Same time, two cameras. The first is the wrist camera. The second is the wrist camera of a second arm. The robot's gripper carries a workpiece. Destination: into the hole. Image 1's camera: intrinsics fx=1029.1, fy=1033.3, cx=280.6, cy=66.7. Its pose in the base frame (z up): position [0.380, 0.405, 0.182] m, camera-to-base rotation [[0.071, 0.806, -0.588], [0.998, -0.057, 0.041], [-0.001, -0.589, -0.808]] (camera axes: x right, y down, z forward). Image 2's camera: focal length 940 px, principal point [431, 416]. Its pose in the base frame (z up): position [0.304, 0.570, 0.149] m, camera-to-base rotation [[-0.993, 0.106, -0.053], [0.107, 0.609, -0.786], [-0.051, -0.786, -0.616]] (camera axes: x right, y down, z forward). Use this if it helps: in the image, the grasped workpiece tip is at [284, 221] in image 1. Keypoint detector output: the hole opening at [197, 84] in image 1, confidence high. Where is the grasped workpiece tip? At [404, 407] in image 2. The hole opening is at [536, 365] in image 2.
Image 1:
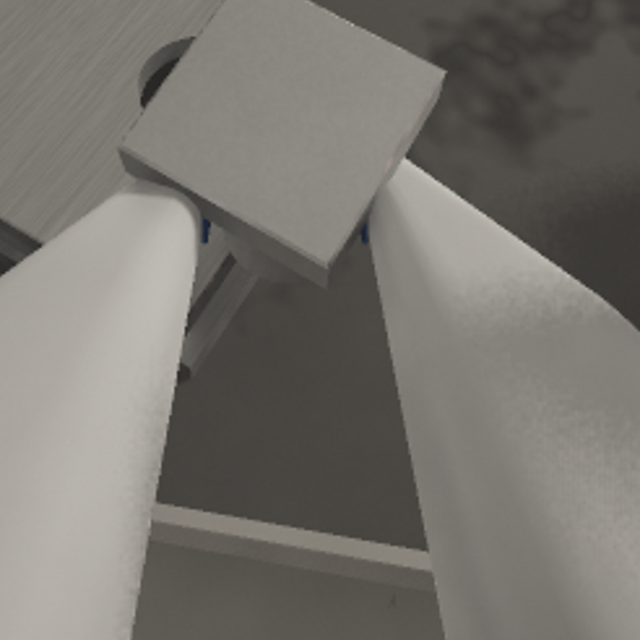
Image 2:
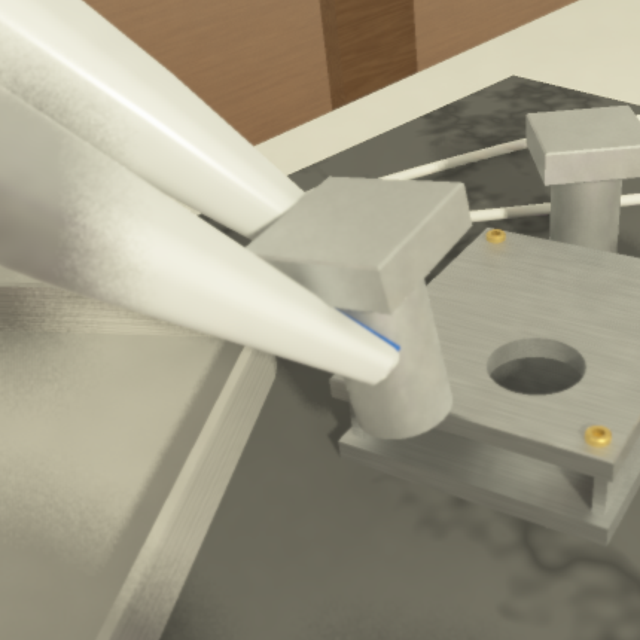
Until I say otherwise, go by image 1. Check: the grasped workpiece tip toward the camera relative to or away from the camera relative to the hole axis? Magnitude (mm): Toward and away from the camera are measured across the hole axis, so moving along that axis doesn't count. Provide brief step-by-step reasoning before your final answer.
Image 1: tip at [284, 221], hole at [197, 84]
Image 2: tip at [404, 407], hole at [536, 365]
Let g be the gap along the axis, d the offset away from image 1's camera, and s the offset to the right in image 1
s ≈ 13.9 mm
In image 1 it looks -24.5 mm out along the axis: 0.58 g + 0.81 d - 0.05 s = -24.5
In image 2 it looks -9.3 mm out along the axis: 0.82 g + 0.12 d - 0.56 s = -9.3
Solving: g = 2.7 mm, d = -31.4 mm
=> Toward, 31.4 mm
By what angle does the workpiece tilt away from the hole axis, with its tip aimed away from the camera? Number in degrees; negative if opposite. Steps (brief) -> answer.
Tip at [284, 221]
30 mm back along its center line: [284, 152]
If it were straight, that would be at [285, 124]
The difference has a component of 26.7 px toward the camera
At about 5.94 px/mm, that's 26.7 / 5.94 = 4.5 mm
Its tail end leans asin(4.5 / 30) = 9° that way, so its tip points away from the camera
=> 9
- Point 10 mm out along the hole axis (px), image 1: [193, 52]
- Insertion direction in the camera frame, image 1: [0.00, 0.59, 0.81]
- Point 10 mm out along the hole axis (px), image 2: [536, 328]
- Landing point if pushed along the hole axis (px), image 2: [405, 417]
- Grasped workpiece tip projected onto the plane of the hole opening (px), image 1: [284, 229]
